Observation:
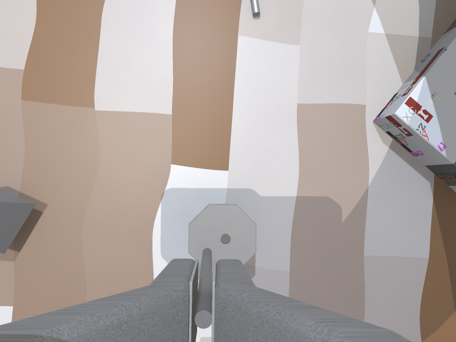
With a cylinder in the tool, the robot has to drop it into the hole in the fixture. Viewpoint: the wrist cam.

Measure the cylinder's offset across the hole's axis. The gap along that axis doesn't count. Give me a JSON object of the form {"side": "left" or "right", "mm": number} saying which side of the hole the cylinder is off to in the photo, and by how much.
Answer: {"side": "left", "mm": 9}
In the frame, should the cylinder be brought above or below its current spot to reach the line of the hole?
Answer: Above
